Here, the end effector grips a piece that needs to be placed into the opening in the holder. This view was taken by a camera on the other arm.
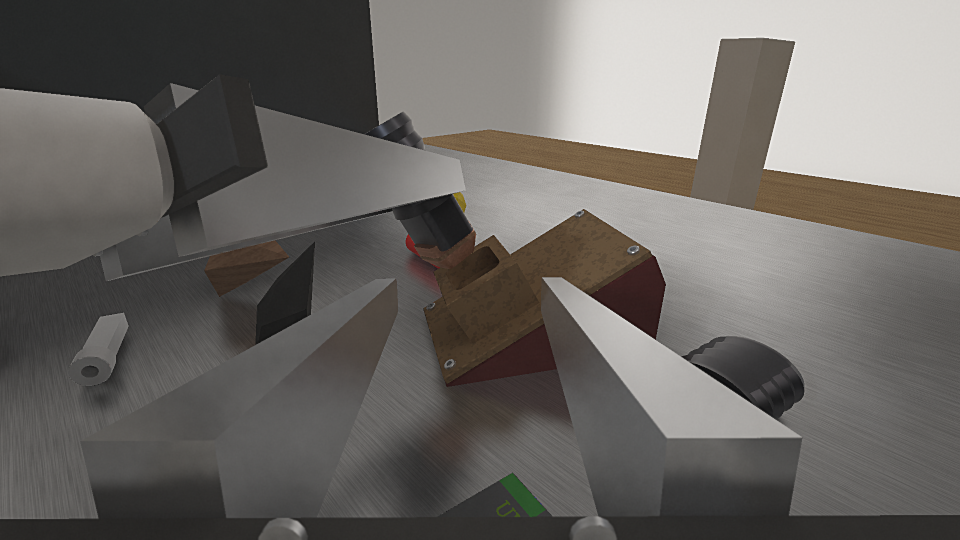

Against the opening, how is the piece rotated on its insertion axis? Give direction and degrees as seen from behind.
Anticlockwise 22°
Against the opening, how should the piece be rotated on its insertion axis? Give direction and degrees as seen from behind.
Clockwise 22°
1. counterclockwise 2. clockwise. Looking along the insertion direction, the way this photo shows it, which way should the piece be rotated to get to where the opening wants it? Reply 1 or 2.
2
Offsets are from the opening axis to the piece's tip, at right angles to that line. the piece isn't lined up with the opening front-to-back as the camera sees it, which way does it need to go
back, away from the camera
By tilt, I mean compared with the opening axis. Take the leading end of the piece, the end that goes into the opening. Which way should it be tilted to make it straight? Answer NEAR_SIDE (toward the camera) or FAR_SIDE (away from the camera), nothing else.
FAR_SIDE
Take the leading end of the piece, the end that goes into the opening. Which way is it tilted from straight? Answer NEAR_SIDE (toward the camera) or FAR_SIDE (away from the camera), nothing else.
NEAR_SIDE
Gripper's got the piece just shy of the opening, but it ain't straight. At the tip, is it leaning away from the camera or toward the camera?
Toward
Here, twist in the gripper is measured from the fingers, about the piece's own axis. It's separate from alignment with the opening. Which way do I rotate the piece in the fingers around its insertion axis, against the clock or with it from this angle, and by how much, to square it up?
Against the clock, 26°
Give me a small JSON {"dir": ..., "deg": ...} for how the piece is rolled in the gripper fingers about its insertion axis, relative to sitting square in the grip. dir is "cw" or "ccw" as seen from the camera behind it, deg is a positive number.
{"dir": "cw", "deg": 26}
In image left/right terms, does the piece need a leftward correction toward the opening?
No
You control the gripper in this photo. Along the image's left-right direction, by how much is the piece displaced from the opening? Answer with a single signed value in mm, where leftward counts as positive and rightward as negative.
+4 mm
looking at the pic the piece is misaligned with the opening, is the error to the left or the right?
to the left
